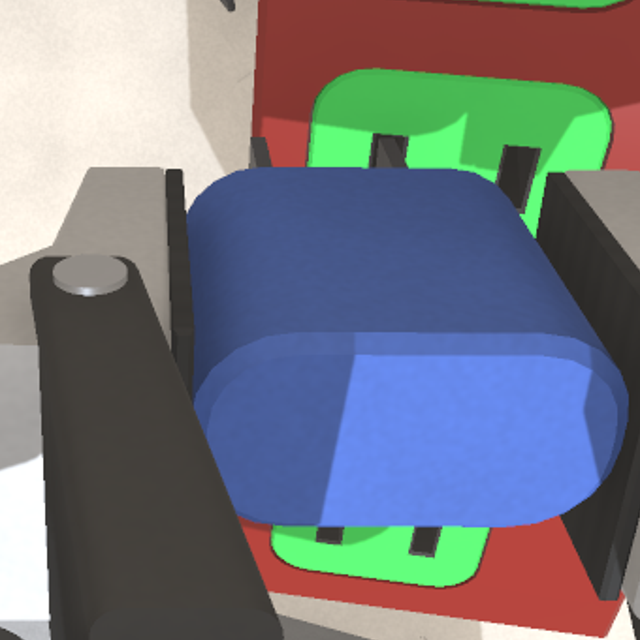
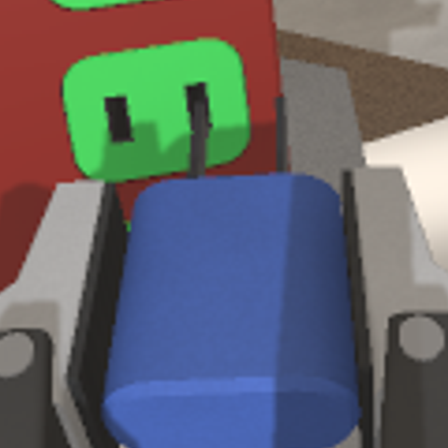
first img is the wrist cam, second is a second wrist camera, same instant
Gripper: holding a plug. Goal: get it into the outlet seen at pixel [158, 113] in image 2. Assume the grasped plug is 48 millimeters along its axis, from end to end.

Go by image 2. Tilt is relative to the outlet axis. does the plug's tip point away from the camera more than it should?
no
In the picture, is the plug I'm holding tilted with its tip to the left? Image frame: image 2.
No
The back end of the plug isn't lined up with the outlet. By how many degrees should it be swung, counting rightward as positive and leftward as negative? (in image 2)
+10°
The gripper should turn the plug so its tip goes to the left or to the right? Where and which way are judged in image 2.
So the tip goes to the left.
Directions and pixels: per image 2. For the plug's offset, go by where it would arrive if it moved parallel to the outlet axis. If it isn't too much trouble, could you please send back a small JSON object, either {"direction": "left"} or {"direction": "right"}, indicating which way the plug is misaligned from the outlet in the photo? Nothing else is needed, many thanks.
{"direction": "right"}
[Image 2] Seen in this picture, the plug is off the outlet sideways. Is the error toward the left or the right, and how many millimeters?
Toward the right, 13 mm
